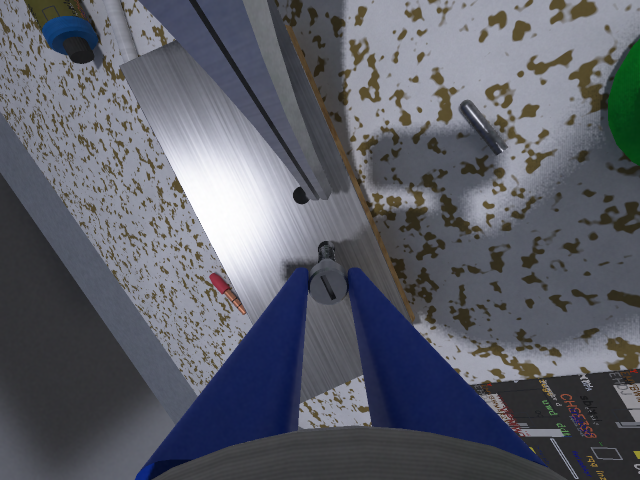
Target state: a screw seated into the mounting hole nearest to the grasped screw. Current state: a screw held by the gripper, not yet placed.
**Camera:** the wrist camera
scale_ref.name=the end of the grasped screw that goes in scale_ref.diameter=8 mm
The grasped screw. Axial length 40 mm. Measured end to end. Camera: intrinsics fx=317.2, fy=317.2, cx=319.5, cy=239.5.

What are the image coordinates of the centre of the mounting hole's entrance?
(326, 249)
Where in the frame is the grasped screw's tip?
(326, 252)
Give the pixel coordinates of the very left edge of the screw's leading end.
(318, 252)
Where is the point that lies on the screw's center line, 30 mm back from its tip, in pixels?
(327, 277)
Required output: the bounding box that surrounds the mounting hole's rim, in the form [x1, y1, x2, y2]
[317, 240, 334, 257]
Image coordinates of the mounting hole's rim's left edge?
(317, 249)
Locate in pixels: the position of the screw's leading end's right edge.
(334, 252)
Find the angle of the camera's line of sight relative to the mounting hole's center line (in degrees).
10.7°
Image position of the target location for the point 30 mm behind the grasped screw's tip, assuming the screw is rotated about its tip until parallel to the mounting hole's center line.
(332, 266)
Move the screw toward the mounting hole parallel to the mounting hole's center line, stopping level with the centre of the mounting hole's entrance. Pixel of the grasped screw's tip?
(324, 249)
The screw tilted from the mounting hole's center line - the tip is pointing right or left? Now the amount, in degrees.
Right, 3.7°
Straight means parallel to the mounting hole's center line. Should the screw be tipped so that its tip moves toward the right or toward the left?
Its tip should move toward the left.
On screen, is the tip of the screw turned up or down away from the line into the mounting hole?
up
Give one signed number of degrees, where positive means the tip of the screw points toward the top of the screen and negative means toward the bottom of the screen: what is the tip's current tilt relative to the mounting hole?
8.6
